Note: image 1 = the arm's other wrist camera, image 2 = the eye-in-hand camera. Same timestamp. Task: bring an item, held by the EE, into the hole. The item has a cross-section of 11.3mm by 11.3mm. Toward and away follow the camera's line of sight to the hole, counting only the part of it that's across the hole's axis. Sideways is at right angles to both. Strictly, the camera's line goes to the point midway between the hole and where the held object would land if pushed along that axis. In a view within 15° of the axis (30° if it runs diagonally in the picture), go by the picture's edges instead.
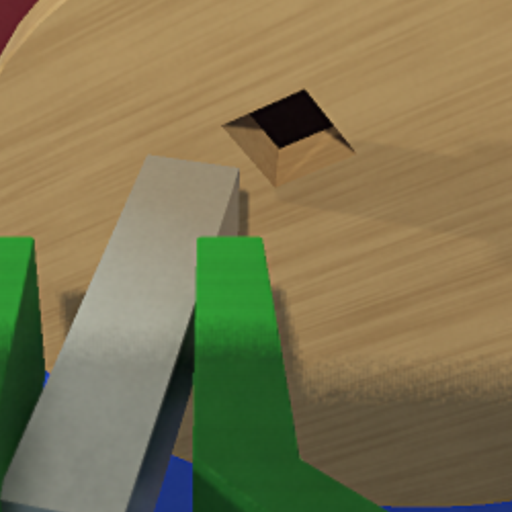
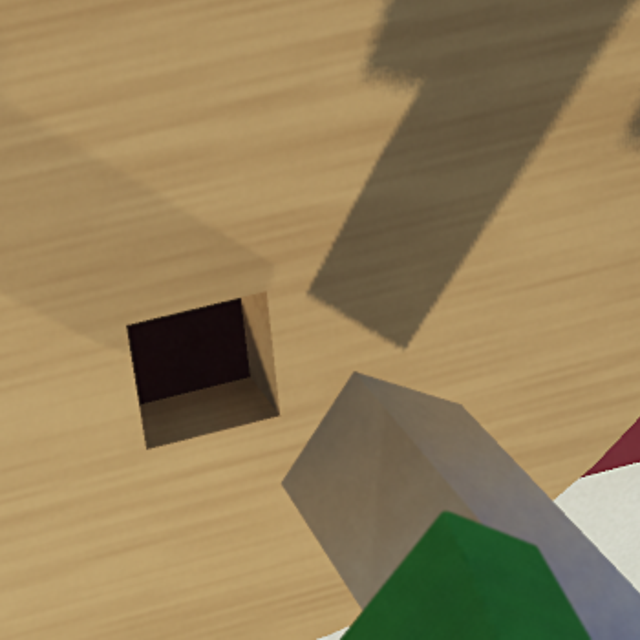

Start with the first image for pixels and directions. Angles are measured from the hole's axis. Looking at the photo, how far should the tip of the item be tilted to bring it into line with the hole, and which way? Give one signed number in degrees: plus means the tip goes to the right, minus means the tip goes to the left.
-7°

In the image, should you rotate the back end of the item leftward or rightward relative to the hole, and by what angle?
Rightward, 7°

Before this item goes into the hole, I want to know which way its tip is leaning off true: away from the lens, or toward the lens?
Away from the lens

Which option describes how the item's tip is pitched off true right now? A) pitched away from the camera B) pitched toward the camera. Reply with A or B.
A

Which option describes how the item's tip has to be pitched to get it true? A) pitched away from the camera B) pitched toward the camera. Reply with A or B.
B

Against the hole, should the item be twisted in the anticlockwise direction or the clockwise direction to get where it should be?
anticlockwise

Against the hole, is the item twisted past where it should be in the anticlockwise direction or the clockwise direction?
clockwise

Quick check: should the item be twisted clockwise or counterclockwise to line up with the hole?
counterclockwise

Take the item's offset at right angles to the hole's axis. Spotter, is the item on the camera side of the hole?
No

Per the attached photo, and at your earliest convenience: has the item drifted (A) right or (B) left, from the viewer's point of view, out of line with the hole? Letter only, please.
B

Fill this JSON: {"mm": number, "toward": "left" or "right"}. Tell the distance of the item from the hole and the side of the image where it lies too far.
{"mm": 11, "toward": "left"}
